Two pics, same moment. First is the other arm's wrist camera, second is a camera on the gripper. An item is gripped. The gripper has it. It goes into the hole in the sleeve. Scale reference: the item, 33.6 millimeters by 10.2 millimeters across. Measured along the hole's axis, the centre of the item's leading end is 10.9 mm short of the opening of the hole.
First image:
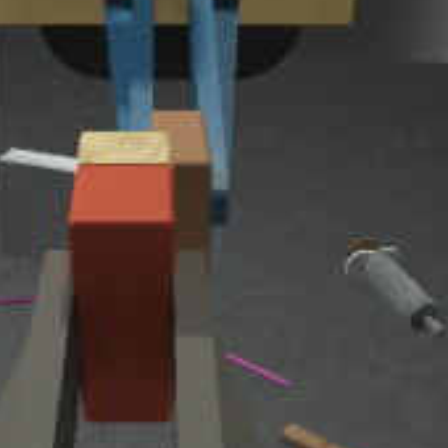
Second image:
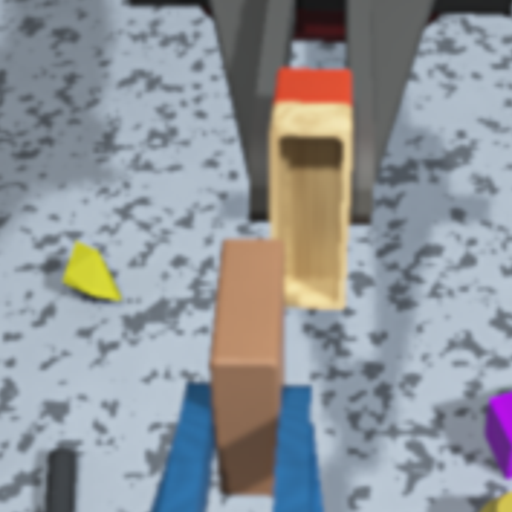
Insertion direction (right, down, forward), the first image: [0.00, 0.65, -0.76]
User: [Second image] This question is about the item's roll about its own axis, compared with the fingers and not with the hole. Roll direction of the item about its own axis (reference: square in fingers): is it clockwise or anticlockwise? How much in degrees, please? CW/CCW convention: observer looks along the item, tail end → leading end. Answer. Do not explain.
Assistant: Clockwise, 0.1°
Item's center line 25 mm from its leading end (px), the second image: (247, 424)
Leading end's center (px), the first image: (181, 251)
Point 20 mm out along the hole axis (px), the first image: (132, 171)
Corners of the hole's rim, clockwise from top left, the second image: (277, 134), (344, 136), (338, 303), (277, 302)
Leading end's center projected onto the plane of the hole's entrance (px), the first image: (182, 288)
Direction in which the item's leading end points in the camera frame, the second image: [0.02, -0.69, 0.73]
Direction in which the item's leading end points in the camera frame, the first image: [0.01, 0.54, -0.84]
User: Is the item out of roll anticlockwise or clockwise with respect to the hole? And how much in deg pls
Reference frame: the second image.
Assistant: 0.0°
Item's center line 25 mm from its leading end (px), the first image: (176, 193)
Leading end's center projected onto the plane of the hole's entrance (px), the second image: (259, 273)
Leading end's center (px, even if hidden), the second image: (255, 310)
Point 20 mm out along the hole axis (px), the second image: (306, 291)
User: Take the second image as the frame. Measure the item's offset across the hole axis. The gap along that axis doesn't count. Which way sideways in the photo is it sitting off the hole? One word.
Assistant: left
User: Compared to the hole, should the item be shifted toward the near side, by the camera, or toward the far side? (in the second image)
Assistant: Toward the near side, 11.5 mm.
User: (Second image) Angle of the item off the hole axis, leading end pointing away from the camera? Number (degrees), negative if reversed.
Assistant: -7.7
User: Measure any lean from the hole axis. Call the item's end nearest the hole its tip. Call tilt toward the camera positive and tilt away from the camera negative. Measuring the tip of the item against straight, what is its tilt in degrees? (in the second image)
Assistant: +7.7°
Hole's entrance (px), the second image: (309, 223)
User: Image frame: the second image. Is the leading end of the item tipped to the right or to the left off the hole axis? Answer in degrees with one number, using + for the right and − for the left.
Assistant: -1.3
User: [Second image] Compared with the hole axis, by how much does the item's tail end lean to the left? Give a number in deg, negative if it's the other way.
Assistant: -1.3
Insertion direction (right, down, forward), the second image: [0.03, -0.58, 0.81]
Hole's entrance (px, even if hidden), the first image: (129, 235)
